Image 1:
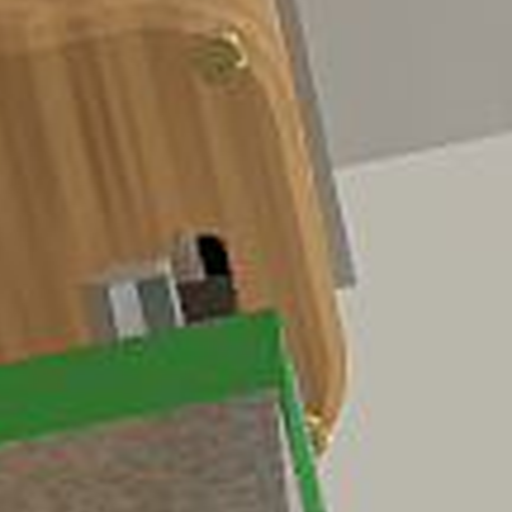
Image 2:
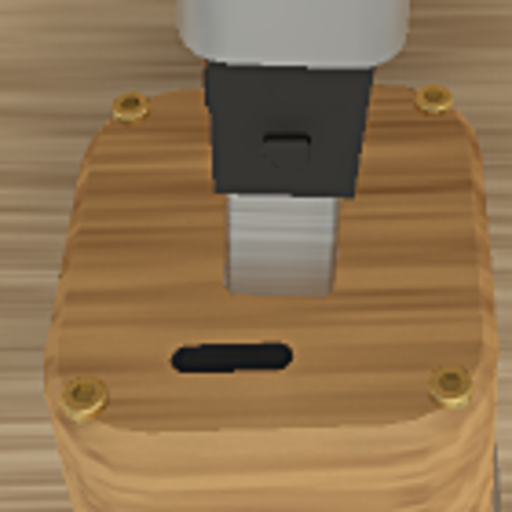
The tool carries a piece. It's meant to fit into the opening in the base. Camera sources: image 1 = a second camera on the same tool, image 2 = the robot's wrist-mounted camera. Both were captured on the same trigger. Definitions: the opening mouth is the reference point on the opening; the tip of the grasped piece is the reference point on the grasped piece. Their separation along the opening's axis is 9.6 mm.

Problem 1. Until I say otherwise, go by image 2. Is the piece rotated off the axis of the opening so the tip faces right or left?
Left
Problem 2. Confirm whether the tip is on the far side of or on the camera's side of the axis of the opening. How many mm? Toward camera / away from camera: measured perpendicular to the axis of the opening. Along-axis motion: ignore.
0 mm
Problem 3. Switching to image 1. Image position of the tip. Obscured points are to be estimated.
(196, 288)
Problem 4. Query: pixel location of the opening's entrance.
(217, 298)
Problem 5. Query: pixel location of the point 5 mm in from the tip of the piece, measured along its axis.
(195, 308)
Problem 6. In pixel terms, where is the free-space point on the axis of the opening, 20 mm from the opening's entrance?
(222, 398)
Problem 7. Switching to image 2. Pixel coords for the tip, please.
(279, 288)
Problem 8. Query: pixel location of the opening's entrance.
(232, 357)
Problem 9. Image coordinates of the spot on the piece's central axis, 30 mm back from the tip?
(290, 68)
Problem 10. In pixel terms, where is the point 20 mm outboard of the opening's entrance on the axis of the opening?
(216, 227)
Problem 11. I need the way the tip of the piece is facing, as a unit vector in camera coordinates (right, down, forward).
[-0.09, 0.81, 0.59]
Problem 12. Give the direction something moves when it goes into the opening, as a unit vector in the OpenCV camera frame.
[0.00, 0.80, 0.59]
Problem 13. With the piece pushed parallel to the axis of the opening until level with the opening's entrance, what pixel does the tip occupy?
(284, 348)
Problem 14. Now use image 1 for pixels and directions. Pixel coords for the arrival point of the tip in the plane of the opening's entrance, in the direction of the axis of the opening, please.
(194, 245)
